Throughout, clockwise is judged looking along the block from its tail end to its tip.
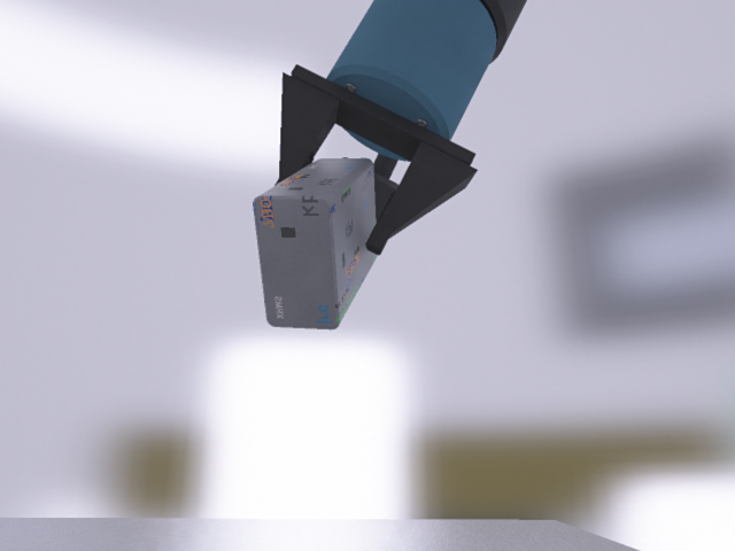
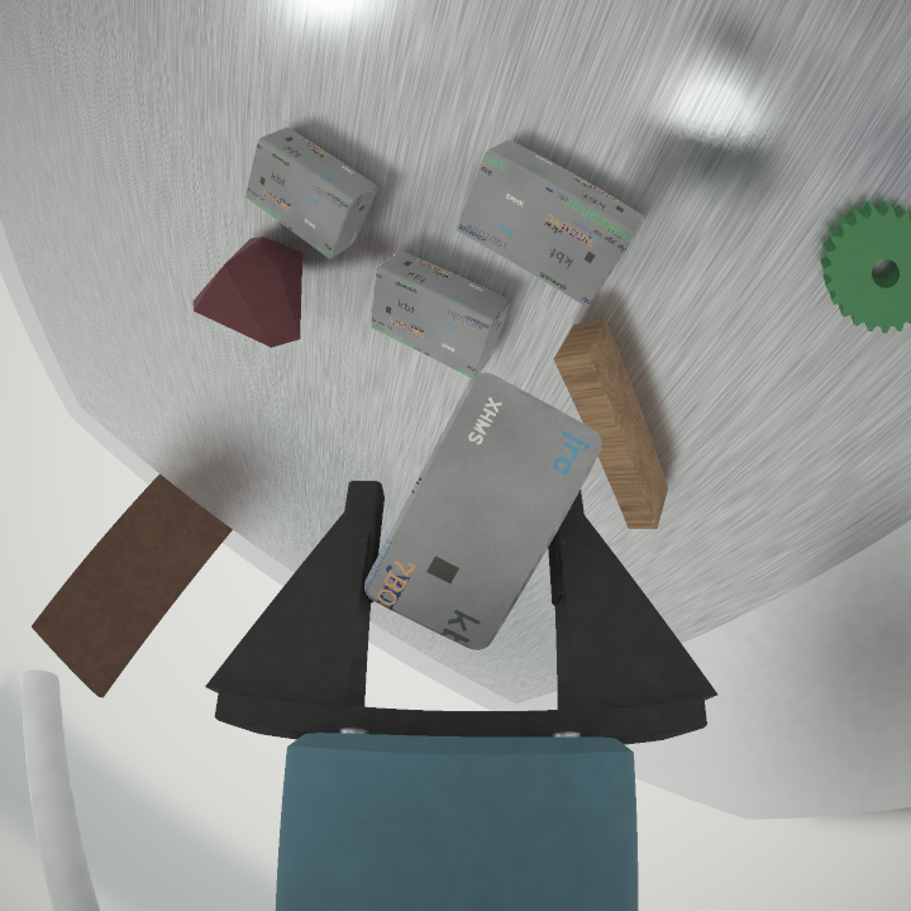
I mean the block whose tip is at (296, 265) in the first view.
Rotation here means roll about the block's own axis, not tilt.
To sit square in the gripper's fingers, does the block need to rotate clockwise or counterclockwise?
Counterclockwise
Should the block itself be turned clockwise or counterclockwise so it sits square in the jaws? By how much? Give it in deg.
Counterclockwise, 27°
